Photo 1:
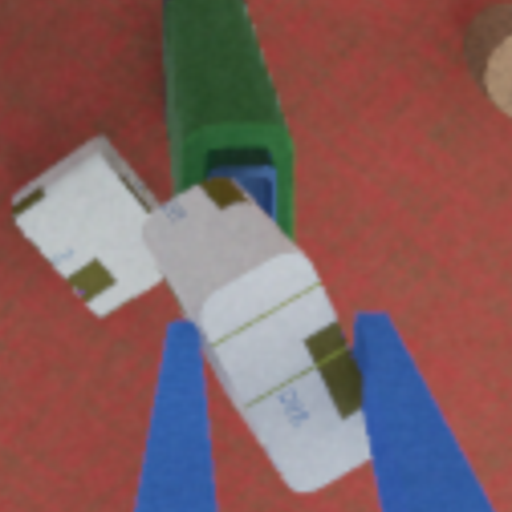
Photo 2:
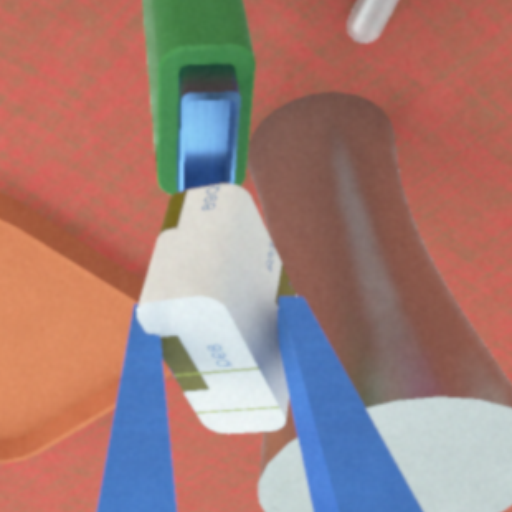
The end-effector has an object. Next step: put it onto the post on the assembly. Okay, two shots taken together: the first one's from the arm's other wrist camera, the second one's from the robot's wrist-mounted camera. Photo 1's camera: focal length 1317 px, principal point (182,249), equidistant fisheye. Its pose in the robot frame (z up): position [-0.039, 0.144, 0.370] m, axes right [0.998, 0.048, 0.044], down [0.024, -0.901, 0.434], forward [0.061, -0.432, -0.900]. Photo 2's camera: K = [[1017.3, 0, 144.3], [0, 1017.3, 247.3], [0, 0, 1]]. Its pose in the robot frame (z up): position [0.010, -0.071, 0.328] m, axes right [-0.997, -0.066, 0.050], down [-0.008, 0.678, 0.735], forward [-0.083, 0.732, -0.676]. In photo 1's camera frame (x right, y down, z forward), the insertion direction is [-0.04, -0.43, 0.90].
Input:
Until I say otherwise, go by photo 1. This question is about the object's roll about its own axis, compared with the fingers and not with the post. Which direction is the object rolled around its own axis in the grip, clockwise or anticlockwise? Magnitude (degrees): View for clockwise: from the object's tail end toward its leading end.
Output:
Anticlockwise, 23.5 deg
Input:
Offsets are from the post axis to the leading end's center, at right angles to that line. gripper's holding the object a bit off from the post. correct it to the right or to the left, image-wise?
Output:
to the right
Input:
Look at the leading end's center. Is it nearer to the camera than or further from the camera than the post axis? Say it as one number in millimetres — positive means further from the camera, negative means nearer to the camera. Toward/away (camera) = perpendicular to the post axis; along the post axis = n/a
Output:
-5.6
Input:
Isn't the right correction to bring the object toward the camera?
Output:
No
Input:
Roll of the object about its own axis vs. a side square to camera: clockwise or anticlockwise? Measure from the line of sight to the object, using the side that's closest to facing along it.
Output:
Clockwise
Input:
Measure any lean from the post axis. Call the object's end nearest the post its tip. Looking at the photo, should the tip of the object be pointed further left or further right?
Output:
It should be pointed further right.
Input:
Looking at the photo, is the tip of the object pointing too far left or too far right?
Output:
It's pointing too far left.
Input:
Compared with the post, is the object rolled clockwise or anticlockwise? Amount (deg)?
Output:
Anticlockwise, 23.5 deg
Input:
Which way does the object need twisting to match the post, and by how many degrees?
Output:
Clockwise, 23.5°
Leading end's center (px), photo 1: (231,291)
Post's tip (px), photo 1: (243,257)
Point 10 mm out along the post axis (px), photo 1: (249,286)
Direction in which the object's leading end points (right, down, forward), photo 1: [-0.30, -0.41, 0.86]
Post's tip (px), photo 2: (208,156)
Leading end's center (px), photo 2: (237,257)
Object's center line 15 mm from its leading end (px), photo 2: (223,322)
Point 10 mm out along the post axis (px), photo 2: (213,194)
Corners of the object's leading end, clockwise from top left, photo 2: (161,193), (243,179), (307,315), (232,323)
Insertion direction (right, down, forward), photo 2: [-0.05, -0.74, 0.68]
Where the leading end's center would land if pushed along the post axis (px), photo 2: (225,175)
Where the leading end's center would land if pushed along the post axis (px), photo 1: (220,228)
